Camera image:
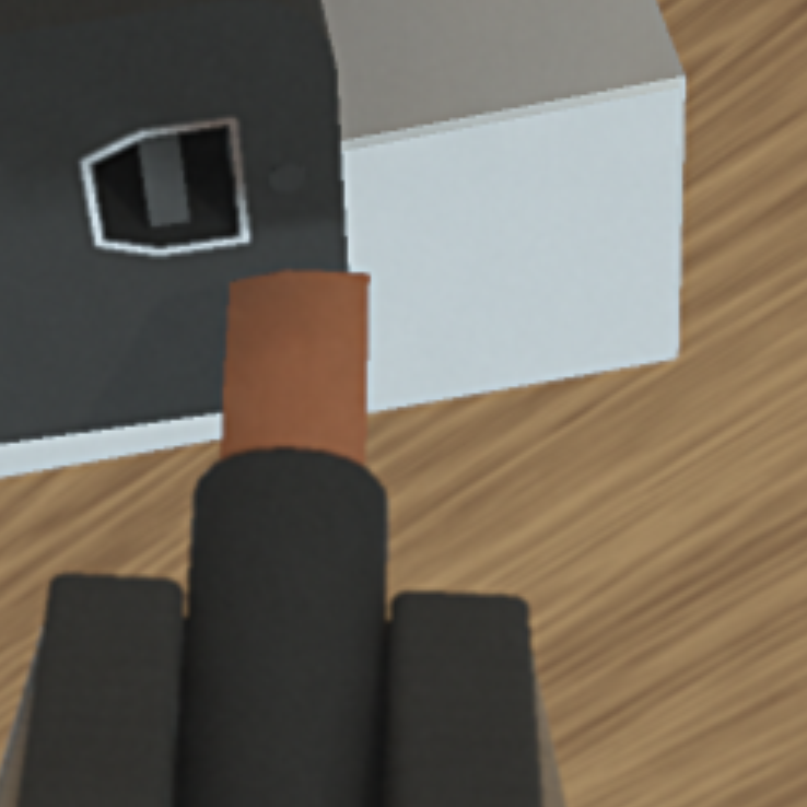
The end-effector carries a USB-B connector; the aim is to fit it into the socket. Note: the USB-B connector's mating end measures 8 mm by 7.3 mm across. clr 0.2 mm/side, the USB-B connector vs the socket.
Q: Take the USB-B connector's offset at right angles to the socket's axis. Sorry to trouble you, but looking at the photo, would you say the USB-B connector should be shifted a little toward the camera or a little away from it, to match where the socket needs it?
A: toward

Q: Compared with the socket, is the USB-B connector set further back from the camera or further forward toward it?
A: Further back

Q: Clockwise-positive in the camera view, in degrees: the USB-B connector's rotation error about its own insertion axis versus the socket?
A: 5°

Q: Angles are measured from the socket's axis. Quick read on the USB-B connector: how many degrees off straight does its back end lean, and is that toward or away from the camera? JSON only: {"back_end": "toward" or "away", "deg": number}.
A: {"back_end": "away", "deg": 9}

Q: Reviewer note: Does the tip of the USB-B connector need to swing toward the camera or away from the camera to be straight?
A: The tip needs to swing 9° away from the camera.

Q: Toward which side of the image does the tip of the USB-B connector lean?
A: Right

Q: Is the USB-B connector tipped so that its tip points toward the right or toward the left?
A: Its tip points toward the right.

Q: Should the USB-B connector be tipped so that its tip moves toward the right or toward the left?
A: Its tip should move toward the left.

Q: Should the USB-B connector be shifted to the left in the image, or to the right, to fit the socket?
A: It should be shifted to the left.
